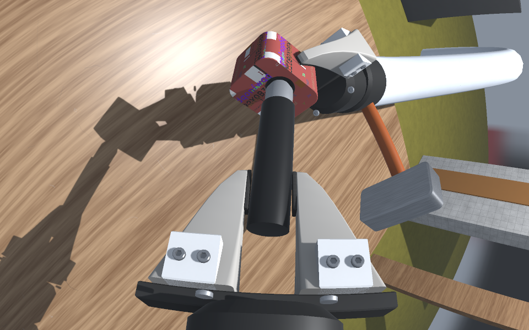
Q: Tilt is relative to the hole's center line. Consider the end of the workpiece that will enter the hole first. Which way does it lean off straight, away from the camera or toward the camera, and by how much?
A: Toward the camera, 4°
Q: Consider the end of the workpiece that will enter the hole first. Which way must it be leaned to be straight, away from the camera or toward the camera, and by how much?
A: Away from the camera, 4°
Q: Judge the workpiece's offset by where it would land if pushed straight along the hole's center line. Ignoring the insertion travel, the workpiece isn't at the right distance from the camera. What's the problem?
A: It's too close to the camera.
